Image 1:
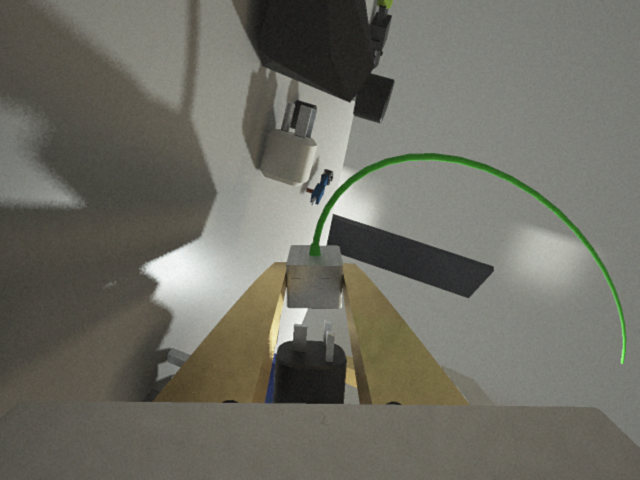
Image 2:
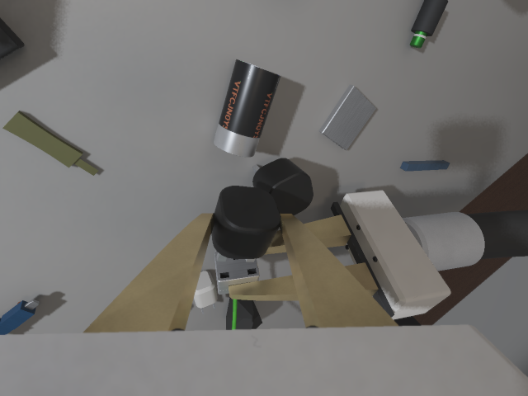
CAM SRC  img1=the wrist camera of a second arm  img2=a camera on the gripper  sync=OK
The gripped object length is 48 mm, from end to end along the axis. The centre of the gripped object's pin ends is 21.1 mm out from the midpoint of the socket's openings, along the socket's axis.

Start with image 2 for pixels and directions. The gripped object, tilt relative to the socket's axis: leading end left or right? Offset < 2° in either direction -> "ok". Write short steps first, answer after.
Leading end at [233, 249]
30 mm back along its center line: [243, 223]
If it were straight, that would be at [234, 225]
The difference has a component of 9.2 px right
At about 1.44 px/mm, that's 9.2 / 1.44 = 6.4 mm
Its tail end leans asin(6.4 / 30) = 12° that way, so its leading end points left
=> left
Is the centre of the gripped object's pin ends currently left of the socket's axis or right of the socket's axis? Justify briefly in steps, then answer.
Leading end at [233, 249], socket at [236, 262]
Gap along the axis ≈ 21.1 mm
Pushed straight in, it lands at [233, 263]
Its miss has a component of 3.5 px left
Scale that way ≈ 1.22 px/mm
Offset = 3.5 / 1.22 = 2.9 mm
=> left
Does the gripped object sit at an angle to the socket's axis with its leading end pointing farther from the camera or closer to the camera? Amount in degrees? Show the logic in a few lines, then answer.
Leading end at [233, 249]
30 mm back along its center line: [243, 223]
If it were straight, that would be at [234, 225]
The difference has a component of 3.1 px farther from the camera
At about 1.15 px/mm, that's 3.1 / 1.15 = 2.7 mm
Its tail end leans asin(2.7 / 30) = 5° that way, so its leading end points closer to the camera
=> closer, 5°
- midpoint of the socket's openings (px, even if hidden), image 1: [314, 294]
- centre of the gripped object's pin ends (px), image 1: [313, 325]
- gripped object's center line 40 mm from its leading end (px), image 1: [308, 391]
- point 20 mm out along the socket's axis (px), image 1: [313, 326]
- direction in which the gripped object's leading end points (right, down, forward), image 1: [0.07, -1.00, -0.06]
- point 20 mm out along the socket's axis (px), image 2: [237, 249]
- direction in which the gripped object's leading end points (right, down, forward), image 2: [-0.31, 0.71, 0.63]
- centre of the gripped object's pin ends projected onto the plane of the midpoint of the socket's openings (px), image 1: [313, 292]
